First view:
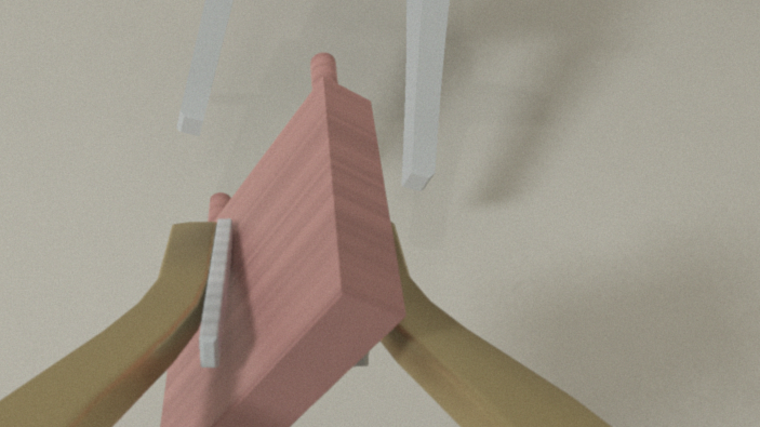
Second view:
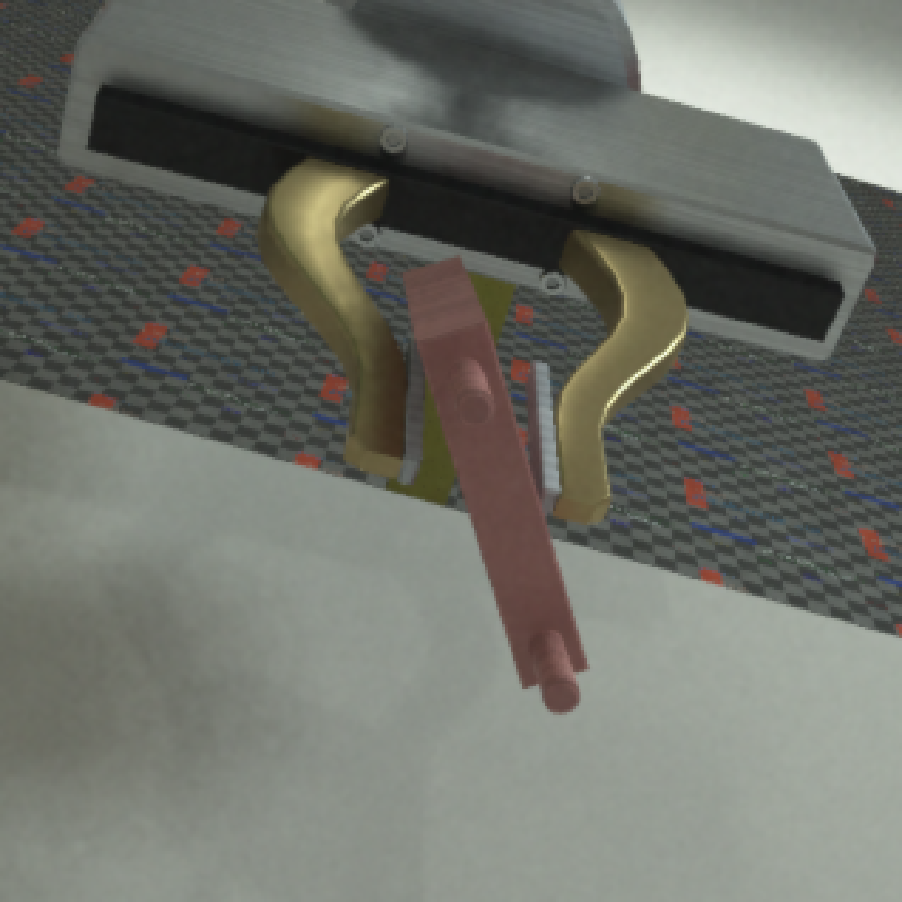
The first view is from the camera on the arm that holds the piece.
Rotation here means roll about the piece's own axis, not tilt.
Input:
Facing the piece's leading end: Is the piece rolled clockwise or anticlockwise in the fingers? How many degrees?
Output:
32 degrees anticlockwise
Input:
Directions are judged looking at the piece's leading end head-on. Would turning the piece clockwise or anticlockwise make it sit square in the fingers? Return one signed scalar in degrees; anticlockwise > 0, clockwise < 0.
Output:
-32
